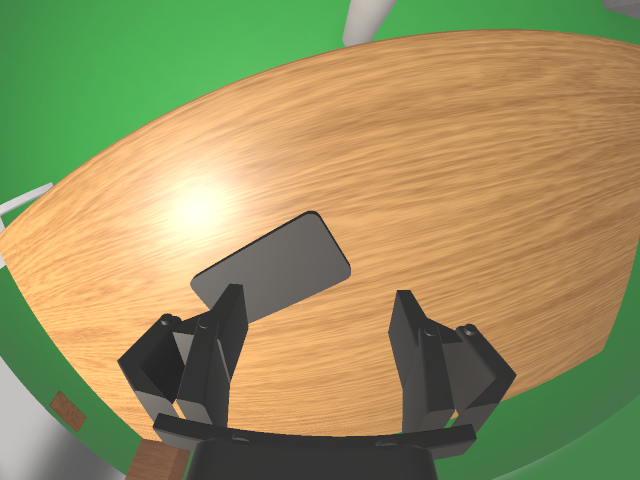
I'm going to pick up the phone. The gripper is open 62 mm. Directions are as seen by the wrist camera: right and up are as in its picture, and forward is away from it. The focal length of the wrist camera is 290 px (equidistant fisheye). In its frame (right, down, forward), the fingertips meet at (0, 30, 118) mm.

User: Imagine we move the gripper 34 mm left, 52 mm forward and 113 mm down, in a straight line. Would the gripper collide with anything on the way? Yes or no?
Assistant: No

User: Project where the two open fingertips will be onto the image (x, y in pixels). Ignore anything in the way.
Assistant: (229, 435) and (315, 443)

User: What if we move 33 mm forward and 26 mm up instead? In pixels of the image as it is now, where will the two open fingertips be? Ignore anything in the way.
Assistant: (260, 244) and (378, 248)

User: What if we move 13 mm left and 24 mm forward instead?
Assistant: (233, 296) and (355, 302)

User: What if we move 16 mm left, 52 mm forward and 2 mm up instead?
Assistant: (241, 283) and (344, 288)

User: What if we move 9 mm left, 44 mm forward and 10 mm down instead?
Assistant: (250, 306) and (357, 310)

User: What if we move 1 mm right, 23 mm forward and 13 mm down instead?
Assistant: (259, 321) and (382, 325)

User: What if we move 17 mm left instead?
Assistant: (208, 305) and (352, 314)

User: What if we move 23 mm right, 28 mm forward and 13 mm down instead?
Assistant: (304, 321) and (419, 322)

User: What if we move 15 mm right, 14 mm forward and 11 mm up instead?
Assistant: (284, 277) and (415, 281)
